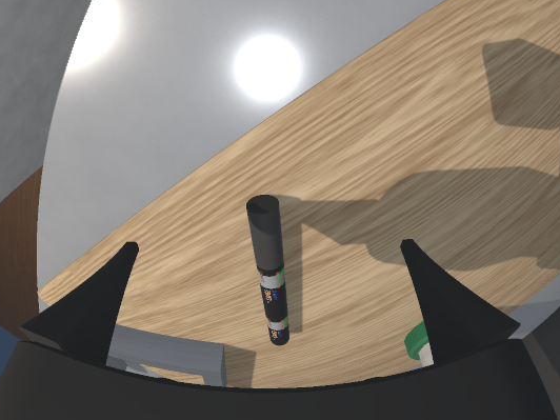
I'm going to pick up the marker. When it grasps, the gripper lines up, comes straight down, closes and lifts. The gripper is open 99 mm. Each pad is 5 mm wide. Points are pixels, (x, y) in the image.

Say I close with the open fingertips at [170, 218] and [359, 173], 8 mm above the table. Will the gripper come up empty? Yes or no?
Yes
